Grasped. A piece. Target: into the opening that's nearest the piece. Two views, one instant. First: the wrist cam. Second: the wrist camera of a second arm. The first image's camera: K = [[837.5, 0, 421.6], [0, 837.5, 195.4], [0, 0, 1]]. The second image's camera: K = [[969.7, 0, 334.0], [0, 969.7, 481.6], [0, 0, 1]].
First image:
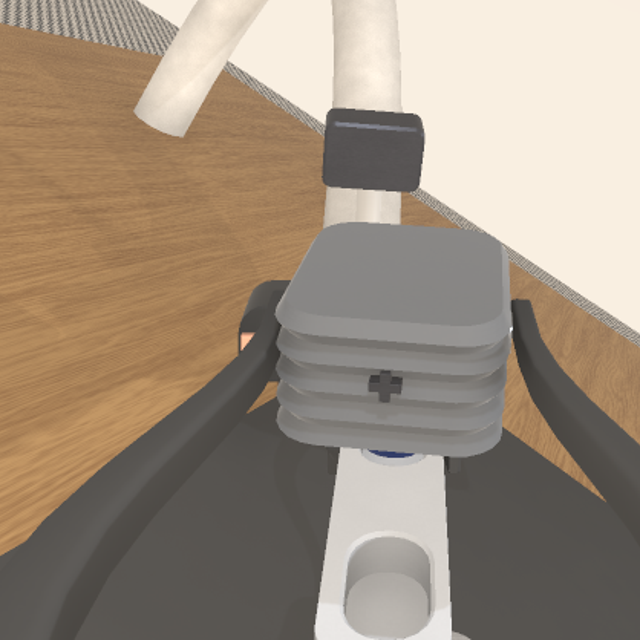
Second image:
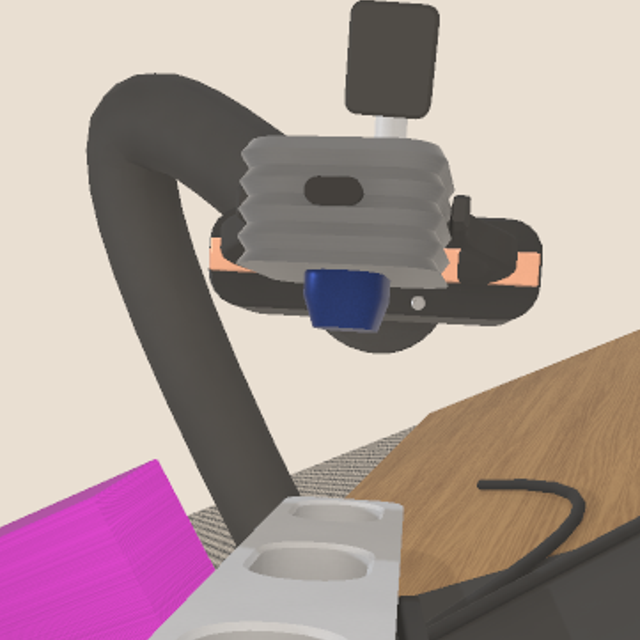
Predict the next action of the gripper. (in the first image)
Roll the piece 5° counterclockwise, as seen from its tail end. Then push it straight in.
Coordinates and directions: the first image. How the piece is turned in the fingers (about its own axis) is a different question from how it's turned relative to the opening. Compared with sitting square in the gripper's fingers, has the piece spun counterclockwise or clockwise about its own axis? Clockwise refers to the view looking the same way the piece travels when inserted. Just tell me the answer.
Clockwise
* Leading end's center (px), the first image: (396, 426)
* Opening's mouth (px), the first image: (388, 581)
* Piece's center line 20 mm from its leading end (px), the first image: (399, 346)
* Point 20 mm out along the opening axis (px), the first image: (391, 512)
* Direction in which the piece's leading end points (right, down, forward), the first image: [-0.04, 0.95, 0.32]
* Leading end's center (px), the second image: (345, 329)
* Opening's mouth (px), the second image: (337, 510)
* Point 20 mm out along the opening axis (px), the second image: (342, 428)
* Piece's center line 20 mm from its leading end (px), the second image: (350, 243)
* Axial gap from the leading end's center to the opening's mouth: 43 mm
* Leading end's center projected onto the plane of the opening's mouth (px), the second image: (335, 510)
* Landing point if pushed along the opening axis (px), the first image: (390, 580)
